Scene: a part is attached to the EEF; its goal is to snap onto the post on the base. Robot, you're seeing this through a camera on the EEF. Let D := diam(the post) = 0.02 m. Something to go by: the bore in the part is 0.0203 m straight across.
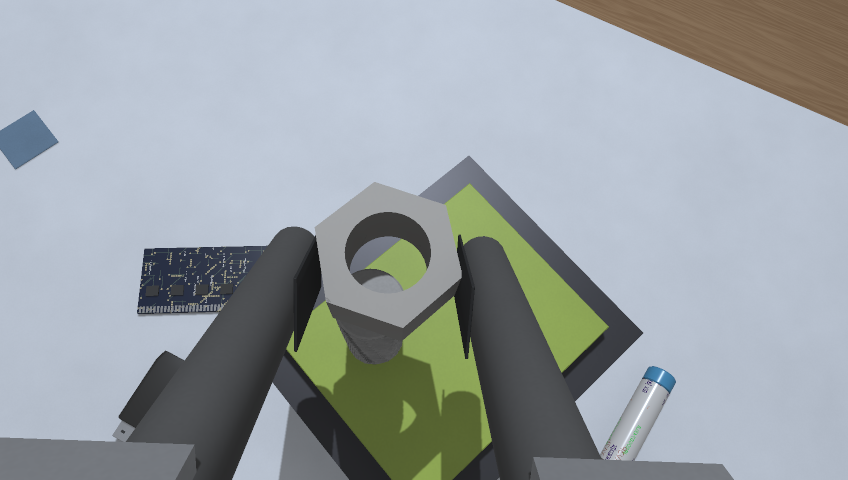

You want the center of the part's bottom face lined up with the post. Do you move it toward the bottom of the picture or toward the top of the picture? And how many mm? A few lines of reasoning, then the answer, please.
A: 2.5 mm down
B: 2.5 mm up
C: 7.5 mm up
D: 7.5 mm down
Lower end at (388, 272), post at (370, 303)
Gap along the axis ≈ 3.4 mm
Pushed straight on, it lands at (388, 276)
Its miss has a component of 27.3 px toward the top of the picture
Scale that way ≈ 3.66 px/mm
Offset = 27.3 / 3.66 = 7.5 mm
Answer: D
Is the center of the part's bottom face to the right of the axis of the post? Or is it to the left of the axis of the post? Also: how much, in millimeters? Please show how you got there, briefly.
Lower end at (388, 272), post at (370, 303)
Gap along the axis ≈ 3.4 mm
Pushed straight on, it lands at (388, 276)
Its miss has a component of 17.7 px to the right
Scale that way ≈ 3.77 px/mm
Offset = 17.7 / 3.77 = 4.7 mm
Answer: 4.7 mm right
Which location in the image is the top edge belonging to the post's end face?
(371, 270)
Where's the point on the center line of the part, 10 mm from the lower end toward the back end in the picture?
(388, 260)
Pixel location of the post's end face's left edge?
(335, 302)
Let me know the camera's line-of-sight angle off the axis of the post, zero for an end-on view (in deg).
13
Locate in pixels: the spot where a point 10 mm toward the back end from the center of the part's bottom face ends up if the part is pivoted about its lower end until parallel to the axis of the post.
(388, 261)
